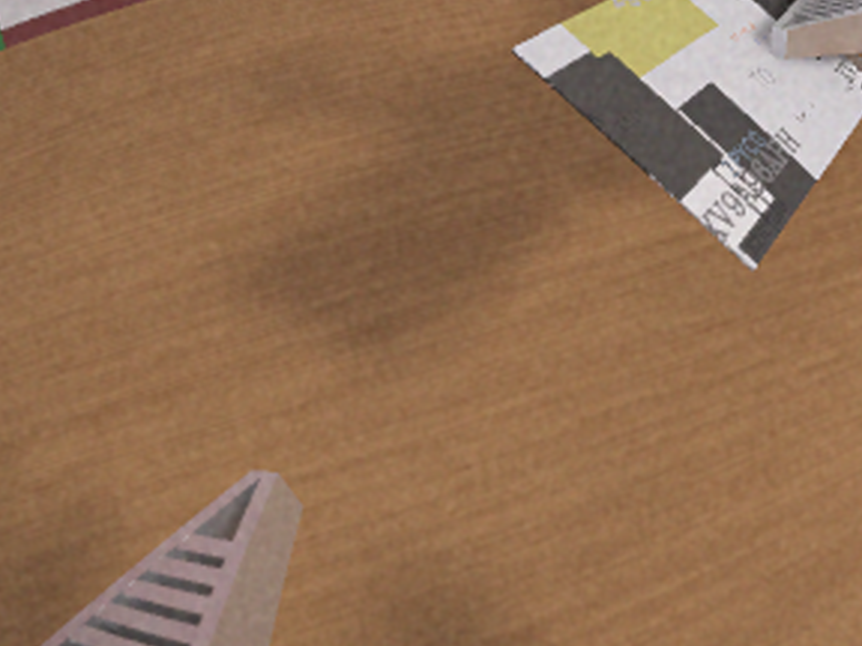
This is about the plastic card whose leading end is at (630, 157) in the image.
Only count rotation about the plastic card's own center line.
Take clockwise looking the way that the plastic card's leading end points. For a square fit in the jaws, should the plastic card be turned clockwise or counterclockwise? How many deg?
clockwise, 31°
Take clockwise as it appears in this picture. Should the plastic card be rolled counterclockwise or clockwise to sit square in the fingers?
counterclockwise
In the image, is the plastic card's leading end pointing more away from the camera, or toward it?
toward
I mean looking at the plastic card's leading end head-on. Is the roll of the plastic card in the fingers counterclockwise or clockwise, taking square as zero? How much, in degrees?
clockwise, 31°
